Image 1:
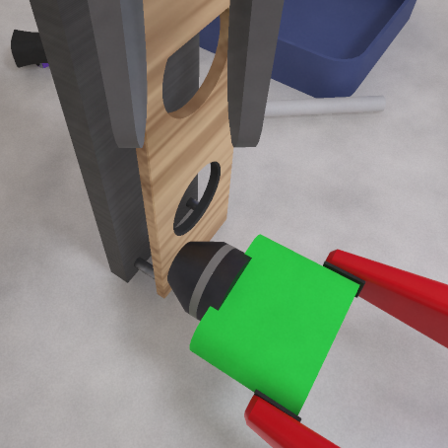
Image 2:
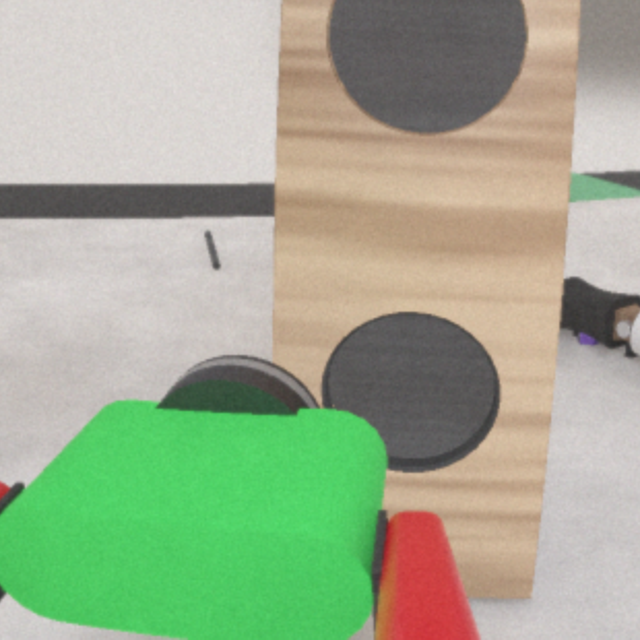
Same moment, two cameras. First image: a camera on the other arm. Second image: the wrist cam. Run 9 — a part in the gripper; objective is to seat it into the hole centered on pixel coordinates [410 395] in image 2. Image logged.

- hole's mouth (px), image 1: (198, 199)
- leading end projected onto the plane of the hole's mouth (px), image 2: (267, 385)
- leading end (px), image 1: (181, 262)
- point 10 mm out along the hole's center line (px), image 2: (408, 418)
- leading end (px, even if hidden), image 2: (255, 408)
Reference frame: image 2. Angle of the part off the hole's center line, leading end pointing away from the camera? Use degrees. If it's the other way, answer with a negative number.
2
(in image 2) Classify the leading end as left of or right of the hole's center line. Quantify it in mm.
26 mm left
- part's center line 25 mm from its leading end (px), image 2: (225, 469)
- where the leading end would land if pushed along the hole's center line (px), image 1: (157, 247)
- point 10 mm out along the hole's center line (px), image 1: (219, 210)
